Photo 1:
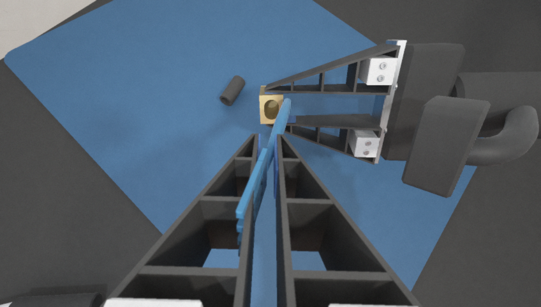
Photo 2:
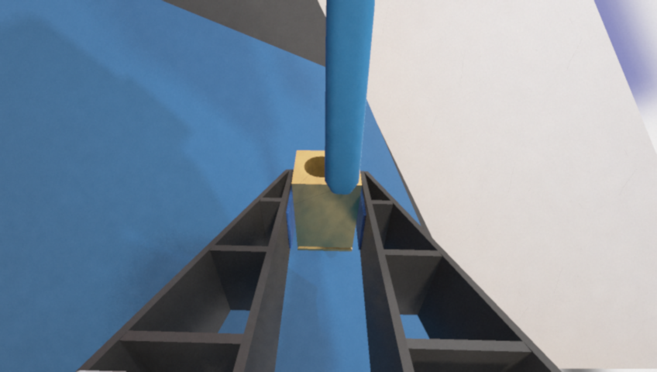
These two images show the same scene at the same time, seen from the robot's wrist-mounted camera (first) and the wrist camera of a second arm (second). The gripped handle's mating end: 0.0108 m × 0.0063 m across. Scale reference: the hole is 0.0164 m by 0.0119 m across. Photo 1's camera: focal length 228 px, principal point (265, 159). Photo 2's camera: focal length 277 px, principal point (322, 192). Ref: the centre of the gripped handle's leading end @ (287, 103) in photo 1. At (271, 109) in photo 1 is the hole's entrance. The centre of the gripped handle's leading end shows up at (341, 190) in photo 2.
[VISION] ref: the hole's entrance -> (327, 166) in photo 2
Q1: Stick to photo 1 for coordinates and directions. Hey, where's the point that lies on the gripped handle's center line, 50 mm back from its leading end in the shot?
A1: (279, 126)
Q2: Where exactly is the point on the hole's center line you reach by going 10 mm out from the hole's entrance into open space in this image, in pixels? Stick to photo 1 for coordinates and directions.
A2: (271, 113)
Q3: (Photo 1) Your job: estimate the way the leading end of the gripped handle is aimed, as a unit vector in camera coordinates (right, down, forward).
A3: [0.18, -0.49, 0.85]
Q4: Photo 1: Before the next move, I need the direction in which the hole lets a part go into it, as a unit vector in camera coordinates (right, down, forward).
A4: [0.01, -0.48, 0.88]
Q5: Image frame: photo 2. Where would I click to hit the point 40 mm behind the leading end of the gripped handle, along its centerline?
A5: (347, 52)
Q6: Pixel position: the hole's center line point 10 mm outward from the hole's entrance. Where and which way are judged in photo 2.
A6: (327, 142)
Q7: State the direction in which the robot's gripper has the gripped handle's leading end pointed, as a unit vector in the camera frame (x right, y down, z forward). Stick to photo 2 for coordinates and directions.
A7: [0.00, 0.82, 0.57]
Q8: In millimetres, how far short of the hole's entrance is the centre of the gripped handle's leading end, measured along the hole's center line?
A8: 0.5 mm
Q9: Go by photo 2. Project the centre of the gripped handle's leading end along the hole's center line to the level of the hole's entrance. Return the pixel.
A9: (341, 192)
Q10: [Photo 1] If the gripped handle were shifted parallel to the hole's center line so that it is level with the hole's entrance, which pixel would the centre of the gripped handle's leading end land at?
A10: (287, 103)
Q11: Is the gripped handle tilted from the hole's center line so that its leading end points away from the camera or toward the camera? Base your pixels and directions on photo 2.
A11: toward
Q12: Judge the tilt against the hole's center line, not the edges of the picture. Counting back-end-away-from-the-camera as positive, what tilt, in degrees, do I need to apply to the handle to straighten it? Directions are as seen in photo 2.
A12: -10 degrees
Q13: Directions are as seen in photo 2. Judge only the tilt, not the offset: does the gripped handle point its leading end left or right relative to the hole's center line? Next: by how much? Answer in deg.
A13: right, 1°
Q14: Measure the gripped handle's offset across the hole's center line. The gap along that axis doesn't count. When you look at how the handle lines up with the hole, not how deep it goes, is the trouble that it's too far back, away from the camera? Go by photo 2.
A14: No
